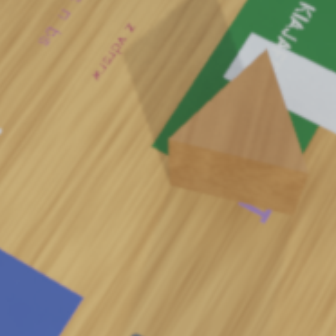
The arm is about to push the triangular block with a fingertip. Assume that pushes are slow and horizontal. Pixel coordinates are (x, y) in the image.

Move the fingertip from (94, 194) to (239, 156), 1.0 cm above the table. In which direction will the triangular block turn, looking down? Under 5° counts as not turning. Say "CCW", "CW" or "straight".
straight

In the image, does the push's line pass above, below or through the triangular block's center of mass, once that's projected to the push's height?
Through it

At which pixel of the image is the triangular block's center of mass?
(243, 144)
